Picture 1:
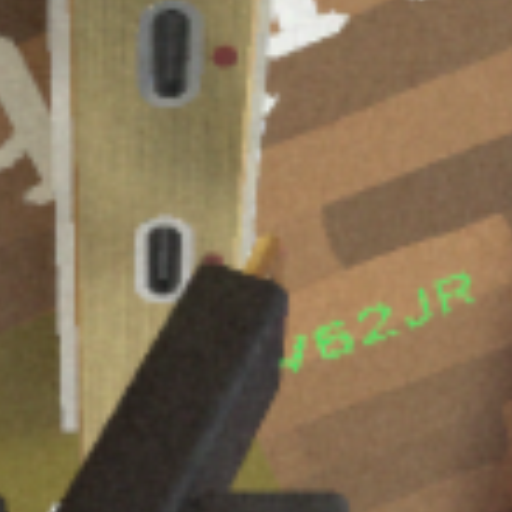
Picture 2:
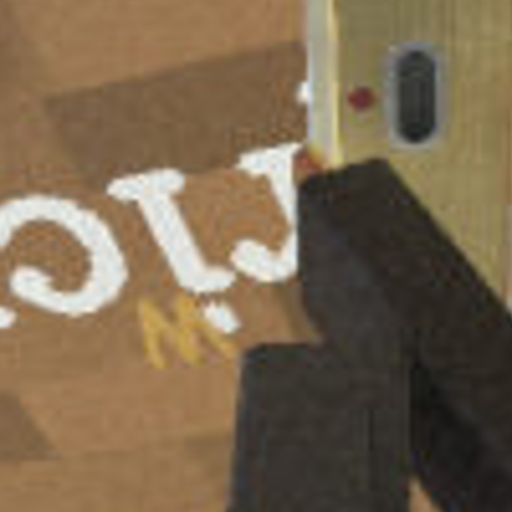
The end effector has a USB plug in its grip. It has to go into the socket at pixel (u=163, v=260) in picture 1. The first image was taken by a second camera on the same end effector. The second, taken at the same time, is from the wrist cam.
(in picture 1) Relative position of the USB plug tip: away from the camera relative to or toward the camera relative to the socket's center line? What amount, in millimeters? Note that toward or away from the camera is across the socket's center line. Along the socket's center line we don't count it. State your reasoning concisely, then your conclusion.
Picture 1: tip at [270, 269], socket at [163, 260]
Picture 2: tip at [306, 185], socket at [415, 97]
Let g be the gap along the axis, d the offset away from picture 1's camera, and s the offset to the right in picture 1
s ≈ 9.2 mm
In picture 1 it looks 1.0 mm out along the axis: 0.71 g + 0.7 d - 0.03 s = 1.0
In picture 2 it looks 6.7 mm out along the axis: 0.54 g - 0.84 d + 0.06 s = 6.7
Solving: g = 5.5 mm, d = -3.8 mm
Answer: Toward, 3.8 mm
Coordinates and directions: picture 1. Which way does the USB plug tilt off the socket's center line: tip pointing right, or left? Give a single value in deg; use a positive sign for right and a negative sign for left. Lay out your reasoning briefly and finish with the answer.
Tip at [270, 269]
20 mm back along its center line: [179, 439]
If it were straight, that would be at [289, 458]
The difference has a component of 108.5 px left
At about 13.21 px/mm, that's 108.5 / 13.21 = 8.2 mm
Its rear end leans asin(8.2 / 20) = 24° that way, so its tip points right
Answer: 24
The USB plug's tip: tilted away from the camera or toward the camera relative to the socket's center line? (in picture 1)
Away
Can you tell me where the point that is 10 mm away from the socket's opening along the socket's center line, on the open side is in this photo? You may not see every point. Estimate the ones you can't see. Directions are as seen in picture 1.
[166, 344]
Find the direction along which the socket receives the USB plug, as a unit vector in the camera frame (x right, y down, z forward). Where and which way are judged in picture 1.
[0.00, -0.68, 0.74]
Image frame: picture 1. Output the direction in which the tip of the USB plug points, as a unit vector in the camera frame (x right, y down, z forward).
[0.41, -0.62, 0.67]
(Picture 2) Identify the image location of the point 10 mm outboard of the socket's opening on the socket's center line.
[417, 168]
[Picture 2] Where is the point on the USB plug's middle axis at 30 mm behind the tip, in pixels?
[478, 418]
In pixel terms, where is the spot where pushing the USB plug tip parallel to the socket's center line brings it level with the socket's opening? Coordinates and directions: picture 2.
[308, 146]
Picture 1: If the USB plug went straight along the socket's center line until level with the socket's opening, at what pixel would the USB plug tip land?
[265, 223]
